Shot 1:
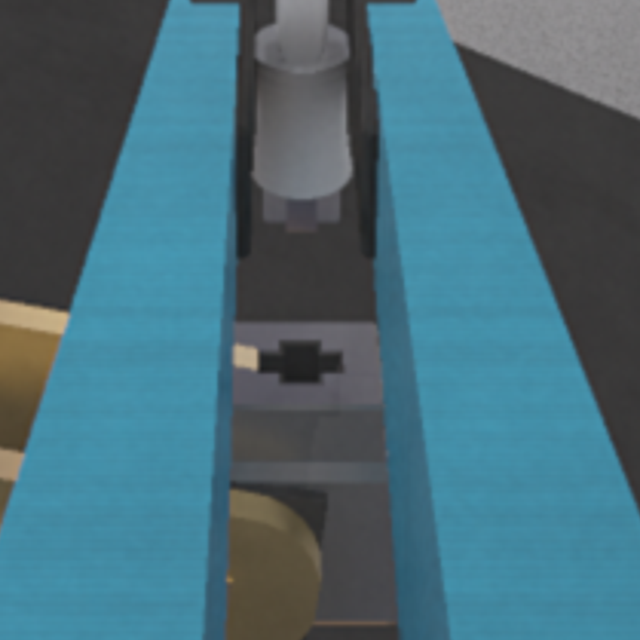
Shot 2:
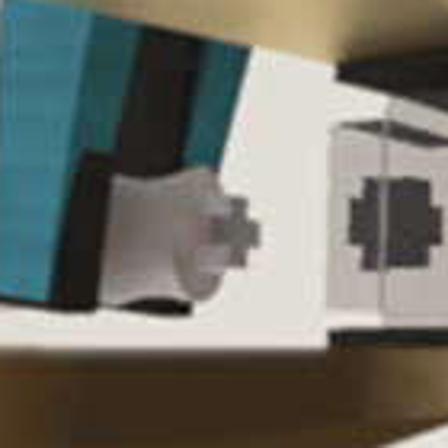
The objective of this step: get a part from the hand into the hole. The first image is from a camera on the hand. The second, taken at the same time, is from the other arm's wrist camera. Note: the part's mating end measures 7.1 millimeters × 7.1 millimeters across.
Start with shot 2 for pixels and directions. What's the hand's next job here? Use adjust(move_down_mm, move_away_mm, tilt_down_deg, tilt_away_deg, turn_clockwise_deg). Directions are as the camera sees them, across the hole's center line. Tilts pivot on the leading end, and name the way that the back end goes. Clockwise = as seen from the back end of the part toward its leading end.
adjust(0.1, 0.0, 0, 0, 0)
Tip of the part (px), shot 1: (301, 215)
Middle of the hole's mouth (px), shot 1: (300, 361)
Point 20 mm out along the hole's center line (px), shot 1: (301, 173)
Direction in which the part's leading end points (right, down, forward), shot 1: [0.00, 0.95, 0.30]
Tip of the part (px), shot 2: (239, 232)
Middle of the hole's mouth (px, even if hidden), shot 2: (374, 224)
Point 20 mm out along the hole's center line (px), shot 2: (204, 234)
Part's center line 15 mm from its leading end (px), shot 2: (127, 239)
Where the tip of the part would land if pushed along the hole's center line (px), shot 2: (374, 224)
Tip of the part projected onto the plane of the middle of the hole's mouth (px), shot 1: (300, 362)
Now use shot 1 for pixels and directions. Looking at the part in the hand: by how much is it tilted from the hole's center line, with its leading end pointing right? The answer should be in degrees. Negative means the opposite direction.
0
